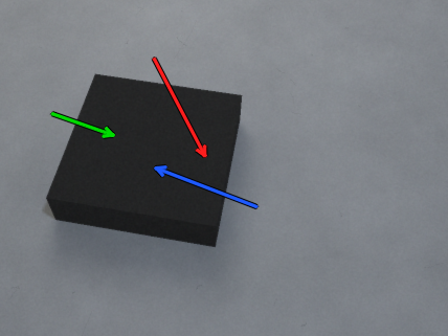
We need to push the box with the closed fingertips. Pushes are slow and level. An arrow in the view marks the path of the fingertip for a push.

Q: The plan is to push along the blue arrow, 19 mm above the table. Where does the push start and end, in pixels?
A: From (256, 206) to (156, 168)

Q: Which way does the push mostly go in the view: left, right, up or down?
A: left

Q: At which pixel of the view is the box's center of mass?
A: (151, 155)

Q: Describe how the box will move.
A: It slides, and turns clockwise by about 15° (seen from above).
